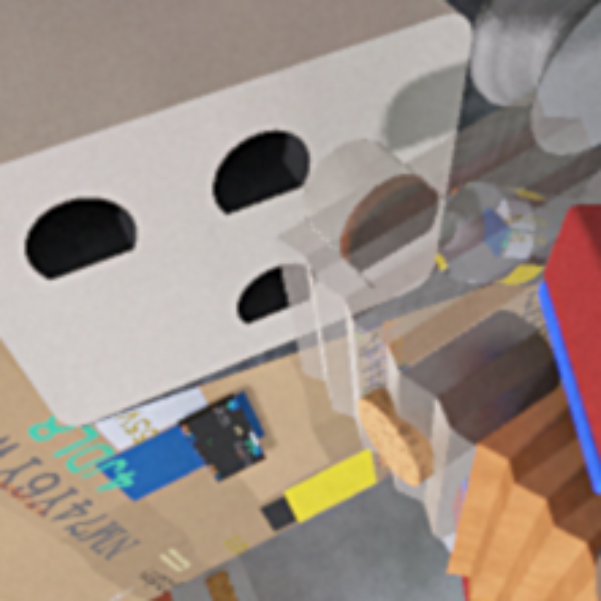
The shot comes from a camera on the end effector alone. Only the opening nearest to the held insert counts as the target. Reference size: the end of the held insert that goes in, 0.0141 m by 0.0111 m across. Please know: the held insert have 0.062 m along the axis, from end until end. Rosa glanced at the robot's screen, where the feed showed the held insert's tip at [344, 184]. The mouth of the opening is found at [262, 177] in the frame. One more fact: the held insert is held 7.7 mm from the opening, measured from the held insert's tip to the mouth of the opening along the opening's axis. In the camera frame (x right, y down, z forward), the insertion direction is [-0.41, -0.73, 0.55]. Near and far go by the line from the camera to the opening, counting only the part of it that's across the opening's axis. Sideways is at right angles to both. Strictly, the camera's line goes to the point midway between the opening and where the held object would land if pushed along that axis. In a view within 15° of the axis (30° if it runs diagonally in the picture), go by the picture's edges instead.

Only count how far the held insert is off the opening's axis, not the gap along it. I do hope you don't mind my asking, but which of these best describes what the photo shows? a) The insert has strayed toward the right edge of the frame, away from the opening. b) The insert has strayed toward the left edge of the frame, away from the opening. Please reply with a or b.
a

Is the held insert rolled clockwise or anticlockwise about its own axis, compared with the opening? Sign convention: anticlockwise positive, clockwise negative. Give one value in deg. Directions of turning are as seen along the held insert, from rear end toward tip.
+4

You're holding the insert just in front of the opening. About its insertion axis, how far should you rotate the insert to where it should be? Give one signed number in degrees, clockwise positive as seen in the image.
+4°

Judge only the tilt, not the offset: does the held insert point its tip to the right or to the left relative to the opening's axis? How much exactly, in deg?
Left, 7°

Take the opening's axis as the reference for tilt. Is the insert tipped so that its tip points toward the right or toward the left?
Its tip points toward the left.
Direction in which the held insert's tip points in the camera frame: [-0.53, -0.67, 0.53]
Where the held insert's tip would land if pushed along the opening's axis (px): [318, 151]
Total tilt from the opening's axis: 8°
